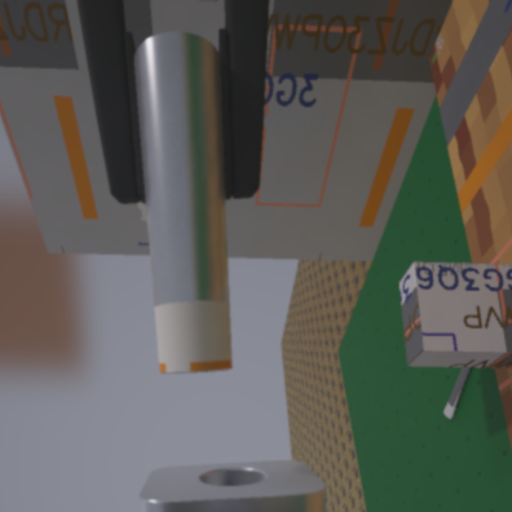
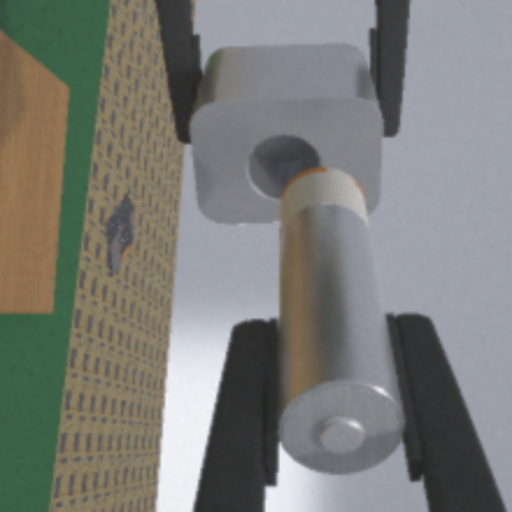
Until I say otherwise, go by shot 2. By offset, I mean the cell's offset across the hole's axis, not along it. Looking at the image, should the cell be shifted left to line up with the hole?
Yes
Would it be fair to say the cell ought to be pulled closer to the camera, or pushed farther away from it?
pushed
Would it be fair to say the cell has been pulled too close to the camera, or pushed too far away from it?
pulled
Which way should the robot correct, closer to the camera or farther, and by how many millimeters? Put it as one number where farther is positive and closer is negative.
+7.0 mm
